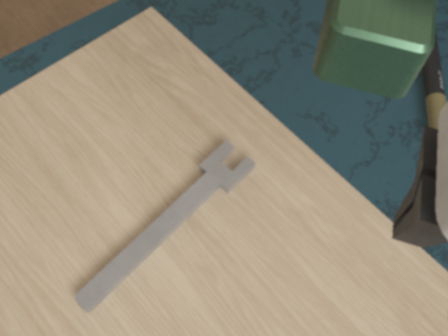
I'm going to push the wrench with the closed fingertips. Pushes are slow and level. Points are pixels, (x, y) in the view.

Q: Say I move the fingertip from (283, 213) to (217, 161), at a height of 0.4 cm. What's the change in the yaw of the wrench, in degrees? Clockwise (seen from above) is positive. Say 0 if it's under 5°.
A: -18
